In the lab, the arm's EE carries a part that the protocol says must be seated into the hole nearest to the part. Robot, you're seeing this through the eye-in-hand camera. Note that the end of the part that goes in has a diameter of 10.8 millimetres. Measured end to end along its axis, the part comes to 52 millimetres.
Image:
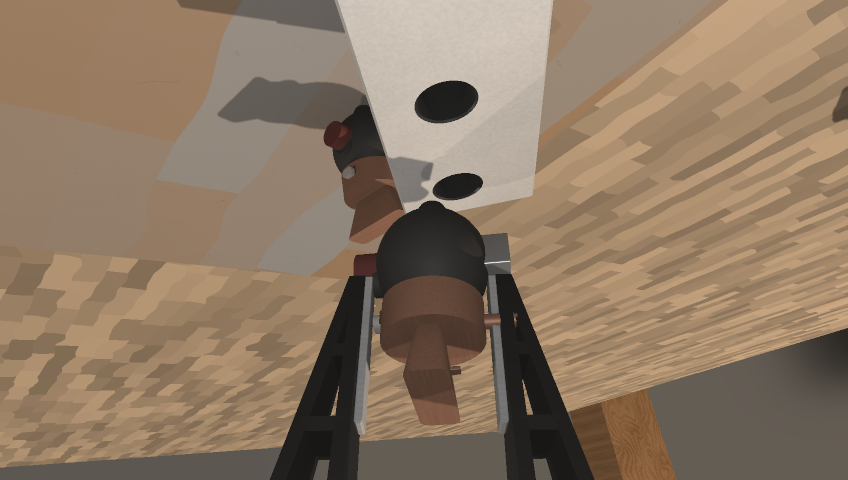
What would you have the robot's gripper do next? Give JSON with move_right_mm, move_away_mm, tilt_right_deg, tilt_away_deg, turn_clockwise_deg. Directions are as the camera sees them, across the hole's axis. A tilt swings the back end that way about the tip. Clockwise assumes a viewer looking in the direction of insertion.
{"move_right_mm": 7.6, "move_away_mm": -1.5, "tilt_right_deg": 7, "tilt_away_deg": 15, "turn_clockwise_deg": 0}
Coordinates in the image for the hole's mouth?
(457,187)
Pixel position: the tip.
(432,209)
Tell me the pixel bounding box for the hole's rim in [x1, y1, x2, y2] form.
[434, 174, 481, 199]
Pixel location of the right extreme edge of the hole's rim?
(481,182)
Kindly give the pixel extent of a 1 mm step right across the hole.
3.9
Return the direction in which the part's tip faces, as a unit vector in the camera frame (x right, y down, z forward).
[0.00, -0.77, 0.64]
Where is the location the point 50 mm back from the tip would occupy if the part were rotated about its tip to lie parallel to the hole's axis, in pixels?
(470,406)
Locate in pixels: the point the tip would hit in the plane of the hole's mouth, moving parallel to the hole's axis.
(429,196)
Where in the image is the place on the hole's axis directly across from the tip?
(460,200)
